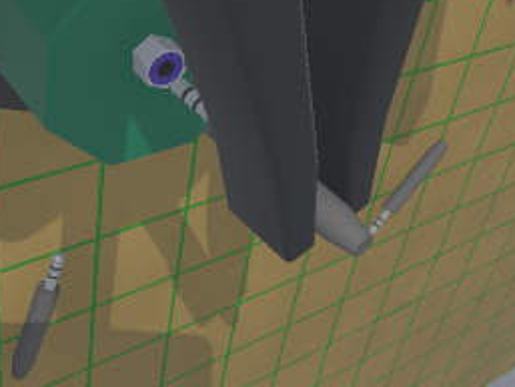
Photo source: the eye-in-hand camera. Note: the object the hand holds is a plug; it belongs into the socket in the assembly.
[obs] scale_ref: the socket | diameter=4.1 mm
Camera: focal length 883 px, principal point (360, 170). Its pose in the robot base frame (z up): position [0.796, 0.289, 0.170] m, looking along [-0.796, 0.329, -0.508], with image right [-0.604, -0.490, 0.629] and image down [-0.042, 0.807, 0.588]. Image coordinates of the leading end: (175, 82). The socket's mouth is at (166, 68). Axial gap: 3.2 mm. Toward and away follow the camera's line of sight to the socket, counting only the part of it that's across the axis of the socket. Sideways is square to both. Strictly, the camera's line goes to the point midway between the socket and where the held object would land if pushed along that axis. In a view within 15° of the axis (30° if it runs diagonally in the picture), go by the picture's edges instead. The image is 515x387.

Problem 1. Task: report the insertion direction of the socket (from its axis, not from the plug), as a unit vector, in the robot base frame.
[0.00, 0.00, -1.00]
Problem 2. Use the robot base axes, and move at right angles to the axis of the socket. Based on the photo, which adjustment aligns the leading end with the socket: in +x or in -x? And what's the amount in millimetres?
+x, 1.0 mm
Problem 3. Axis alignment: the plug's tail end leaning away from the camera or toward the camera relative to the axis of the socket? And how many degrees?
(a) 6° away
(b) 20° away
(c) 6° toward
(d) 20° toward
a
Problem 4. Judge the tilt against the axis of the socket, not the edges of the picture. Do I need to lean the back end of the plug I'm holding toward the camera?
Yes.
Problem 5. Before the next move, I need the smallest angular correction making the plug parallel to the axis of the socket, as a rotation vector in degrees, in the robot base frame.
[-1, 7, 0]
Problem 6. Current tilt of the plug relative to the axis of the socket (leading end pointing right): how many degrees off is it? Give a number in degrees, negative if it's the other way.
-4
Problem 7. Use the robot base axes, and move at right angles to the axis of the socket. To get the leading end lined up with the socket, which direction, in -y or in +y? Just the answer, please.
-y
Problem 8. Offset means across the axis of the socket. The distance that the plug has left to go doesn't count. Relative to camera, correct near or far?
Near
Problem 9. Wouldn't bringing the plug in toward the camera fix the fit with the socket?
Yes
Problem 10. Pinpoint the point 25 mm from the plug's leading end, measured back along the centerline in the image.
(256, 152)
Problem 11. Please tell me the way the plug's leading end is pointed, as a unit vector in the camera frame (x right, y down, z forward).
[-0.71, -0.58, 0.41]
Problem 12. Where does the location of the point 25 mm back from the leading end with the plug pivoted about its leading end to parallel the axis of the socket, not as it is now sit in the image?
(244, 153)
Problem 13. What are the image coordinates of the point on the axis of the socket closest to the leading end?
(174, 77)
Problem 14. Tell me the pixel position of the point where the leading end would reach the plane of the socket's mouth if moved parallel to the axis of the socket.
(167, 74)
